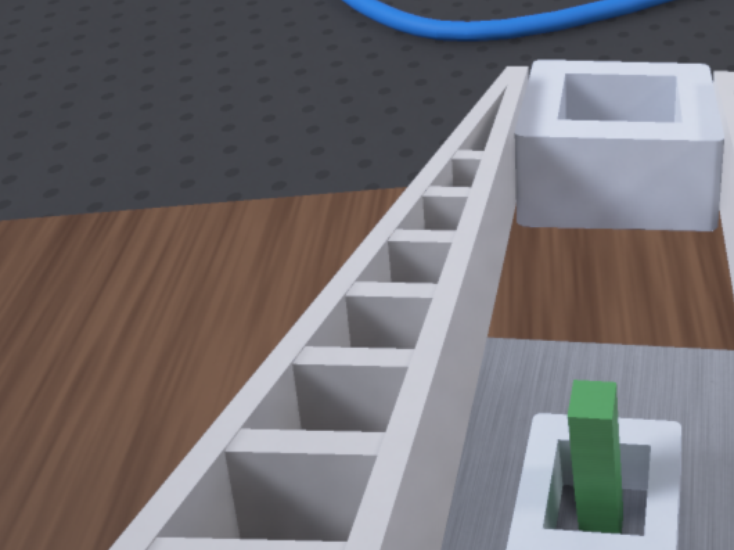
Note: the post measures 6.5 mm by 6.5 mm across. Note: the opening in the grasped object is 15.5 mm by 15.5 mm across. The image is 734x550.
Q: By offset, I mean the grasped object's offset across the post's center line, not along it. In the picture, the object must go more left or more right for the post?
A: More left
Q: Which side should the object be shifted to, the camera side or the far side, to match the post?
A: The camera side, 10.5 mm.
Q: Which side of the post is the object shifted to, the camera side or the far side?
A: The far side, 10.5 mm.
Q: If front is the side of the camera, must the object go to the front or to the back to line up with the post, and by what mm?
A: To the front, 10.5 mm.
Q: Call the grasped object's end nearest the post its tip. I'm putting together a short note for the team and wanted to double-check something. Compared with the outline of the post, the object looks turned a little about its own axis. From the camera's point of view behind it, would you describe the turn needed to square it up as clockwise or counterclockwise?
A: Clockwise
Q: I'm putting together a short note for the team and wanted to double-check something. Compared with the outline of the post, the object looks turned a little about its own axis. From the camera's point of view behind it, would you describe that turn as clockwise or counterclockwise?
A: Counterclockwise
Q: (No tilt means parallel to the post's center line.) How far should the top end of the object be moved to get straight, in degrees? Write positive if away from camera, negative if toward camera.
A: -11°
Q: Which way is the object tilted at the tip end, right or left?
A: Left
